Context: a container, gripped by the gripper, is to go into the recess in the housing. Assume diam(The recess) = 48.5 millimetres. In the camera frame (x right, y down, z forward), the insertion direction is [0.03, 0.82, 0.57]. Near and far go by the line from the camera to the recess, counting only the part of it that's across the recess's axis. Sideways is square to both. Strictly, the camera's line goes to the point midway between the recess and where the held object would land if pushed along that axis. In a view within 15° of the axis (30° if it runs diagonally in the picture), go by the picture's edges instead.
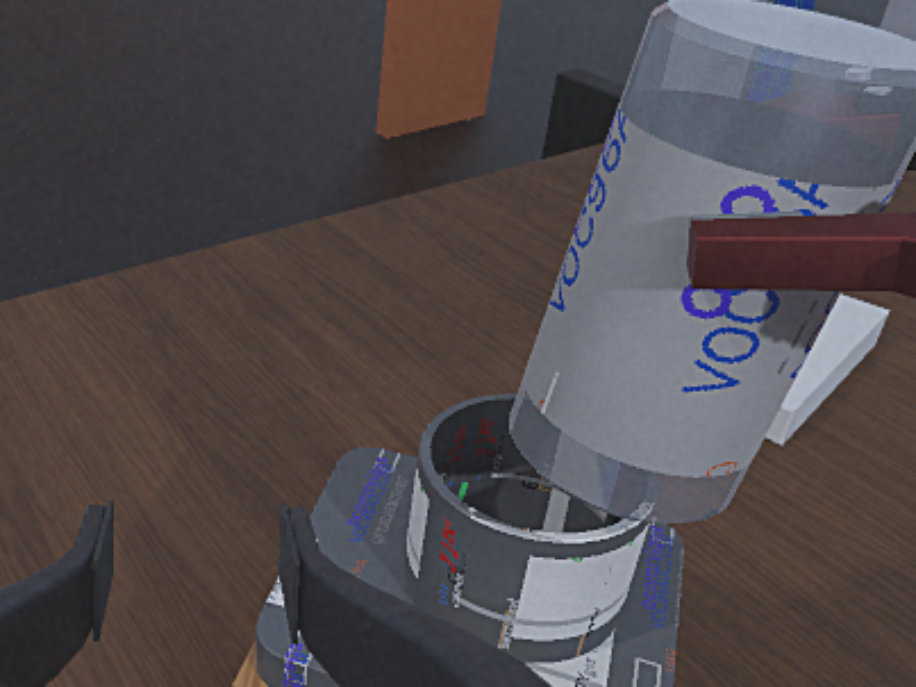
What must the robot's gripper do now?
Swing the container's upper end 7° left and 5° toward the camera, pivoting on its leading end. Shift the container 15.7 mm left and 8.6 mm away from the camera. Then slide it straight in.

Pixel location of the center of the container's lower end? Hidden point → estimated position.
(615, 457)

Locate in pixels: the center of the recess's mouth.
(536, 460)

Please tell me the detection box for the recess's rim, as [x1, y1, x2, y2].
[430, 398, 647, 533]

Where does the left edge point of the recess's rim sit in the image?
(433, 434)

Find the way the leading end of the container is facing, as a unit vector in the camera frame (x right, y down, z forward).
[-0.11, 0.83, 0.54]

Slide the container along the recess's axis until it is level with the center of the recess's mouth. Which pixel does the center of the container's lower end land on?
(603, 501)

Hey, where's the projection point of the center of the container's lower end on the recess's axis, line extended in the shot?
(545, 416)

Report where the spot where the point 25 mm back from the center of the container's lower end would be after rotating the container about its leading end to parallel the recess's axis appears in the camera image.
(642, 360)
